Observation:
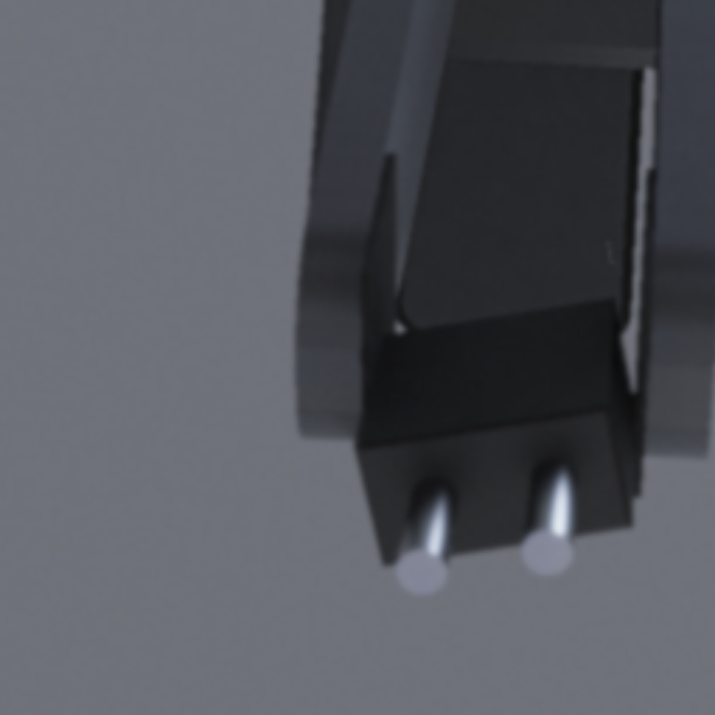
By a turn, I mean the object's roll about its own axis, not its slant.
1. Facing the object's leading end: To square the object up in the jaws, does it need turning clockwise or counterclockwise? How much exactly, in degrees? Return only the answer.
clockwise, 13 deg
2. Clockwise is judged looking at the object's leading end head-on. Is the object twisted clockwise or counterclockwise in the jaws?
counterclockwise
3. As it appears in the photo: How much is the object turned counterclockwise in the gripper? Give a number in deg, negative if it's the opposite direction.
13
